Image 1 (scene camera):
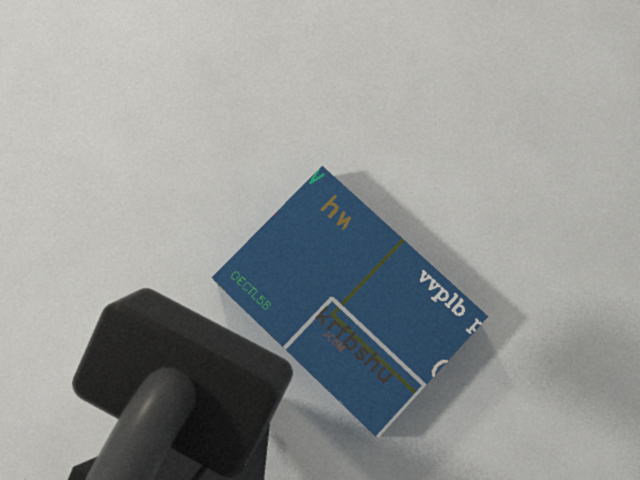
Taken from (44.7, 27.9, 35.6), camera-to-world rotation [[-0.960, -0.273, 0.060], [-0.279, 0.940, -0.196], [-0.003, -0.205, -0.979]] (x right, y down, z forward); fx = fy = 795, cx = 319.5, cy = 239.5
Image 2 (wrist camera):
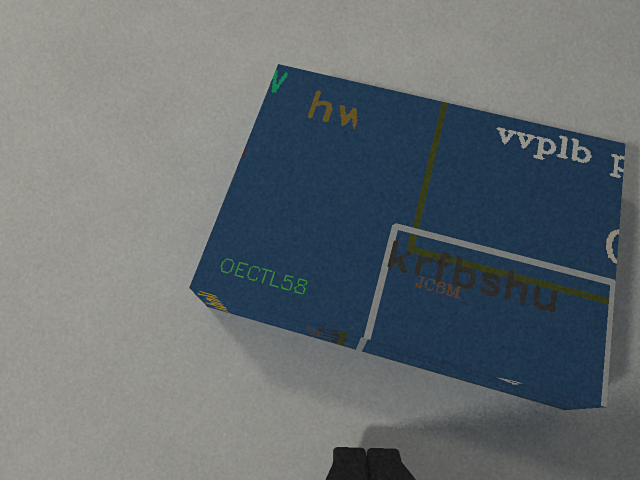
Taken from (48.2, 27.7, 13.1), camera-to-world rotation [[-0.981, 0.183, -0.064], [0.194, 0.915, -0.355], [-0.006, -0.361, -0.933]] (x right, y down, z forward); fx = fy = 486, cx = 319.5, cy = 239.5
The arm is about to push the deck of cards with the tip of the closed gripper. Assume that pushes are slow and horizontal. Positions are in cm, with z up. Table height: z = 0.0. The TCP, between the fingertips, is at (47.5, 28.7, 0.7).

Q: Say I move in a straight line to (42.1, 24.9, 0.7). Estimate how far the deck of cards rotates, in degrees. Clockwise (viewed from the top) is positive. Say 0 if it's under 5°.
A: -34
